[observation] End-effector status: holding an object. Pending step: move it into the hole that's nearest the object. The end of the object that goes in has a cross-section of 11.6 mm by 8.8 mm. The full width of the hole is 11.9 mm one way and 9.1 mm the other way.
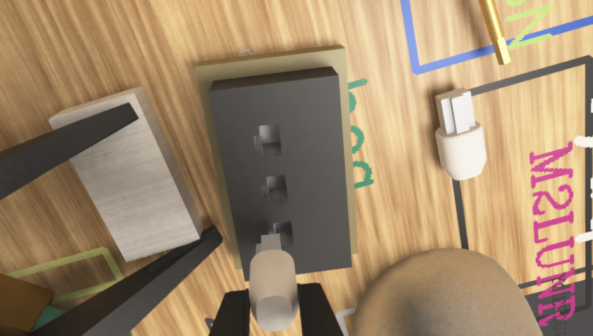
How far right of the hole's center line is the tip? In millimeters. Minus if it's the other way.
-4.7

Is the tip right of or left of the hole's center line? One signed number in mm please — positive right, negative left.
-4.7

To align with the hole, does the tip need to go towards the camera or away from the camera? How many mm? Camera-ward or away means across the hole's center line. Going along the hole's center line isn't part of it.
away, 0.4 mm

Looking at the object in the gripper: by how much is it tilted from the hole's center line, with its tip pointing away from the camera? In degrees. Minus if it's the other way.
2

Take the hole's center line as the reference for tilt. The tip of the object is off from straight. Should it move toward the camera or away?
toward

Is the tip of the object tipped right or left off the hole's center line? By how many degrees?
0 degrees

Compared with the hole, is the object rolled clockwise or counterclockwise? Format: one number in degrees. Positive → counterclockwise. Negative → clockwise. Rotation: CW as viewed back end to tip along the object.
-2
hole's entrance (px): (283, 235)
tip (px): (271, 247)
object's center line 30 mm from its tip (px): (274, 300)
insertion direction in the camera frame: [-0.07, -0.40, 0.92]
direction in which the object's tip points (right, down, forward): [-0.08, -0.36, 0.93]
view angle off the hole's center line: 32 degrees
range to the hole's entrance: 17.0 cm
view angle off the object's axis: 31 degrees
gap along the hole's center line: 8.5 mm
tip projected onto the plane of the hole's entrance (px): (271, 235)
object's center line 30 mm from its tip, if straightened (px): (273, 303)
